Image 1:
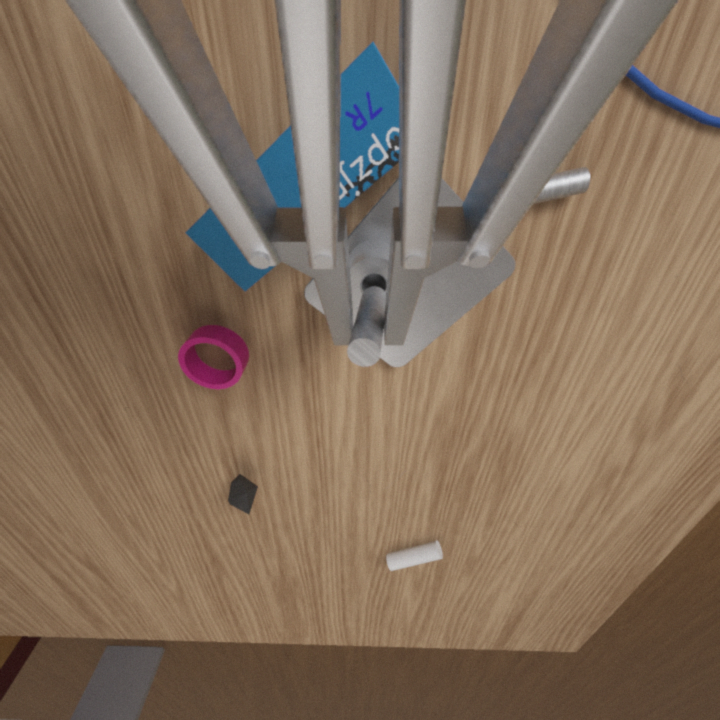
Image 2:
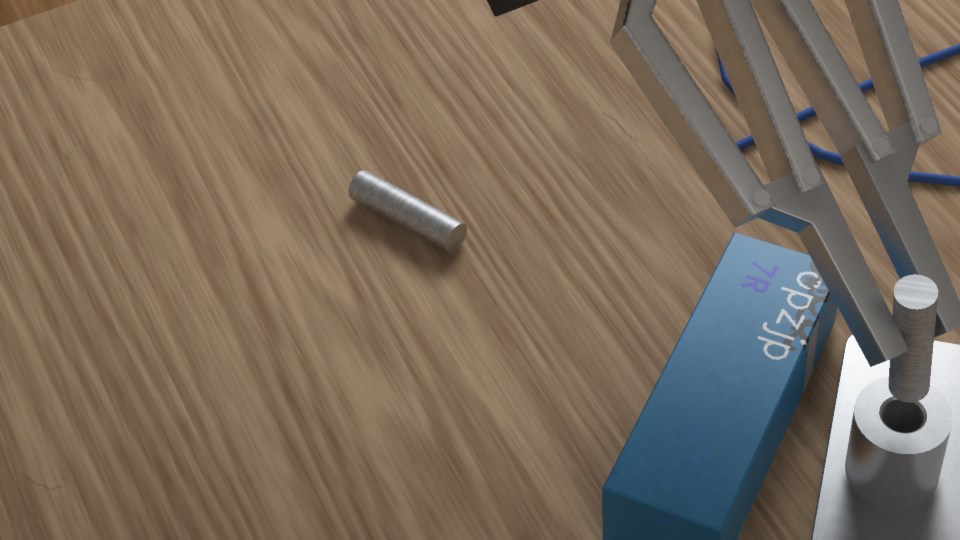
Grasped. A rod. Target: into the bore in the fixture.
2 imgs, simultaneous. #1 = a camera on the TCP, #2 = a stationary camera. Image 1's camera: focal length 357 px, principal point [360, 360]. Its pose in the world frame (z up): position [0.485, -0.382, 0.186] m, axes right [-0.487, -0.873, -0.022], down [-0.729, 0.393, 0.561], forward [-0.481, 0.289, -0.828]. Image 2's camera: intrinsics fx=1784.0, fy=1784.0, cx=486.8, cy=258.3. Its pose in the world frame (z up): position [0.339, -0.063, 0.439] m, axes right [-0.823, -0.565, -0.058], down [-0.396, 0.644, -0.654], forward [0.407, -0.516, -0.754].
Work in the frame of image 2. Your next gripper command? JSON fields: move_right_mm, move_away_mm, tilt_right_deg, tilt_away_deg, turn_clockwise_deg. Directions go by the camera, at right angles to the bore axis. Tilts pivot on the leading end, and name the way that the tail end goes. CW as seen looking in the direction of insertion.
{"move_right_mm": 0.0, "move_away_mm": 0.1, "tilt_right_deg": 4, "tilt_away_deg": 4, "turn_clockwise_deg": 0}
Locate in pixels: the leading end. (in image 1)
[374, 298]
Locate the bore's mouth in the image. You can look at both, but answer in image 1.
[374, 286]
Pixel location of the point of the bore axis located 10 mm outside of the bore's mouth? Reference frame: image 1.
[374, 295]
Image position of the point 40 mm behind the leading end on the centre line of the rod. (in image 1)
[364, 349]
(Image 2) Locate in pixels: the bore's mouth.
[903, 414]
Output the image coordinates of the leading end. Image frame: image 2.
[908, 385]
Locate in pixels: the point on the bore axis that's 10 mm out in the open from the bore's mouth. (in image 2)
[907, 392]
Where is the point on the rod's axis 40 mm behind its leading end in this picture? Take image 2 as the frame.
[915, 296]
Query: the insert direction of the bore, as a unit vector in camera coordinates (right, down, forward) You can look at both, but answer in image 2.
[0.06, 0.65, 0.75]
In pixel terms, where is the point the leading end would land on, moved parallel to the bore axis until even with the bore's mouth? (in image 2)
[903, 414]
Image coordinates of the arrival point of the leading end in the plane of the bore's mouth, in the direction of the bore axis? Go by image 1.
[374, 286]
